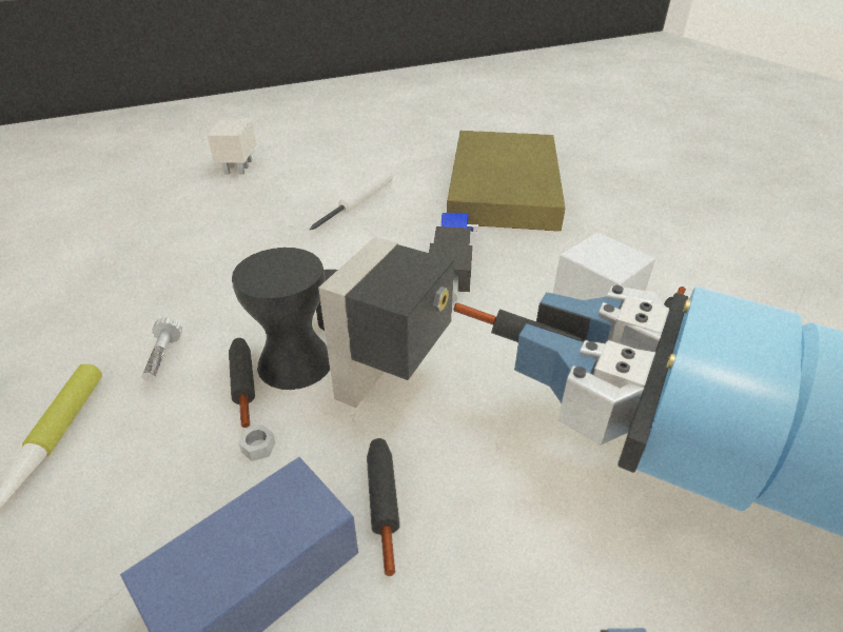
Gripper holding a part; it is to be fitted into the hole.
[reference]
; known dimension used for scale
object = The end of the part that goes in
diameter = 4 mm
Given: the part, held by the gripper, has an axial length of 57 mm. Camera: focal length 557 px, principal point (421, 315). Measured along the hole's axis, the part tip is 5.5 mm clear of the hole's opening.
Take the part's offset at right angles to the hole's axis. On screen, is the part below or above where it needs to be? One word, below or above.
below
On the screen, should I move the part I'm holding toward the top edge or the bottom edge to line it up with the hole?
top
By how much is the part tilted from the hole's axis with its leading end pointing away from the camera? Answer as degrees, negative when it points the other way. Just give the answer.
-15.6
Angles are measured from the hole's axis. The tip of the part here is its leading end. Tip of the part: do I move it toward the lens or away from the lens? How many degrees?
Away from the lens, 15.6°
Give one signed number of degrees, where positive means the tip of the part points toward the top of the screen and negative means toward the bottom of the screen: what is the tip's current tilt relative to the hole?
2.3
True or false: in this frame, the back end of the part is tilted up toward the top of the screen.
False
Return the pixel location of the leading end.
(454, 306)
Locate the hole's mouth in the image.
(444, 300)
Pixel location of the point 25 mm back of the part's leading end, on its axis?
(511, 326)
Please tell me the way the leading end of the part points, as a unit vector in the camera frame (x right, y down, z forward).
[-0.94, -0.33, 0.08]
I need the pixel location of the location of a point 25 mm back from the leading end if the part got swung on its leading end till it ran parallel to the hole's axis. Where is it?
(511, 324)
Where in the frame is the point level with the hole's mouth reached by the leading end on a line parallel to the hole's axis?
(442, 302)
